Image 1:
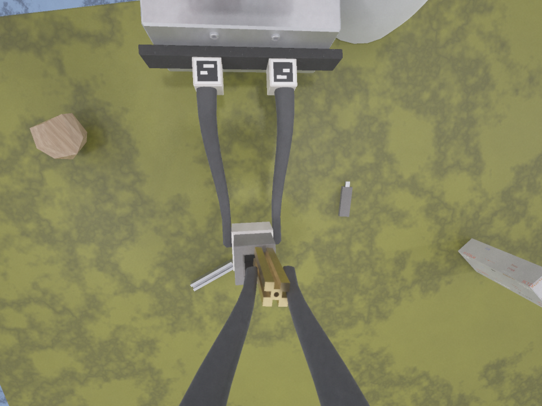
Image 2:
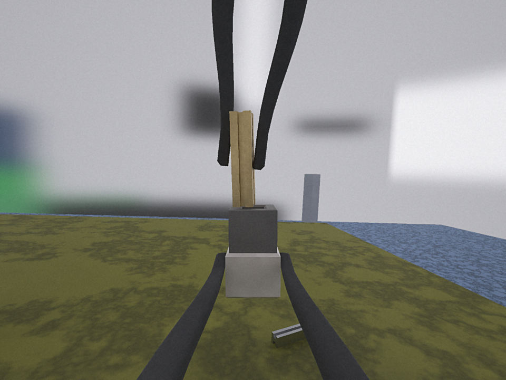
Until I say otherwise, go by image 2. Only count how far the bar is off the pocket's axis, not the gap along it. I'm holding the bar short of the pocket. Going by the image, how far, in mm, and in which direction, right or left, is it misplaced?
4.3 mm, left
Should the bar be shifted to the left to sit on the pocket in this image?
No
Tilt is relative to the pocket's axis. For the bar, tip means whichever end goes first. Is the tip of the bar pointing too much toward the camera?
No
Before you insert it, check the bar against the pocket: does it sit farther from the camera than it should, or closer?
Closer
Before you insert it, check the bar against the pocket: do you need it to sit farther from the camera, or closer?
Farther
